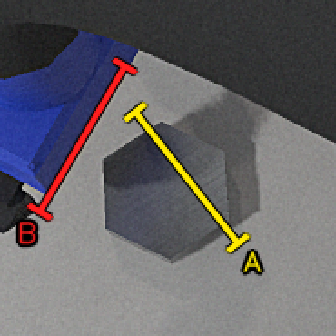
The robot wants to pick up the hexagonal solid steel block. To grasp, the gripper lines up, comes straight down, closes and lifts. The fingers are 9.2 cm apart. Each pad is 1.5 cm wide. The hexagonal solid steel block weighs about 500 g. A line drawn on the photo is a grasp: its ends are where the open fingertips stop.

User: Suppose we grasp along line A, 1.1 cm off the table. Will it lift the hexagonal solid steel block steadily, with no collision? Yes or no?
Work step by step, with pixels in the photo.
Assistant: Open fingertips: [135, 111] and [237, 243]
Way in: clear.
The fingers overlap it by 0.7 cm from their tips.
Width at the pads: 6.5 cm
Once gripped, the pads press on it head-on.
Weight: about 500 g
Center of mass: [166, 192], 1.4 cm horizontally from the middle of where it's gripped
The pads can hold that.
Answer: Yes
